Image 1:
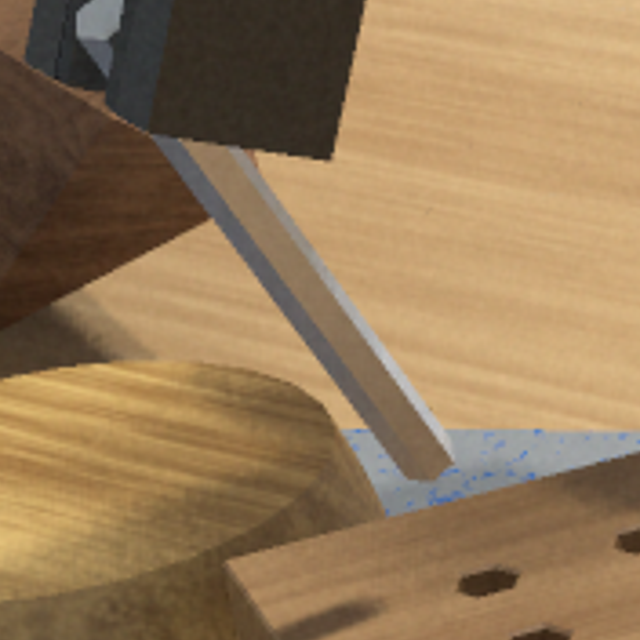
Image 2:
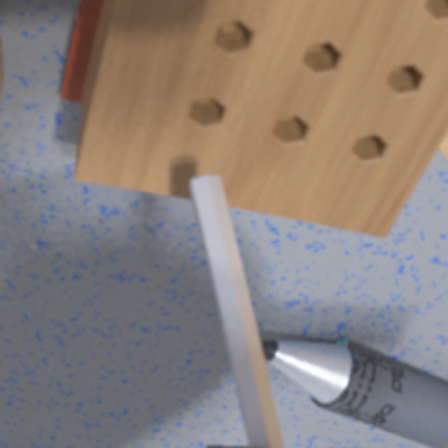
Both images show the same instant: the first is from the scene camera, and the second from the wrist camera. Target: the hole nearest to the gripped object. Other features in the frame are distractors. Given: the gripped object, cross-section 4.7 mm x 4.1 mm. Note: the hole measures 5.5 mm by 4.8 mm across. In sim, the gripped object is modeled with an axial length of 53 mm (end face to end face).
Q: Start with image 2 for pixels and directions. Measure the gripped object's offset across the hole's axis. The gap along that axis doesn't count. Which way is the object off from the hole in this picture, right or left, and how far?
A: Left, 0.9 mm
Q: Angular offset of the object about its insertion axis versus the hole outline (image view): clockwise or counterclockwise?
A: counterclockwise
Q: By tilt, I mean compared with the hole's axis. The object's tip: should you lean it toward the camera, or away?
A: away
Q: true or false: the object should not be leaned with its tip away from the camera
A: false
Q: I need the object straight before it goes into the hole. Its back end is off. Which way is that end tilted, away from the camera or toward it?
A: Away from the camera.
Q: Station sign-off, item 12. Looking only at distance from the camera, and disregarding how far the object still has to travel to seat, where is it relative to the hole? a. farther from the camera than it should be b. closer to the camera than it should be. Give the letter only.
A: a
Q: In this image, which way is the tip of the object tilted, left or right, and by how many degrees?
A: Left, 10.7 degrees
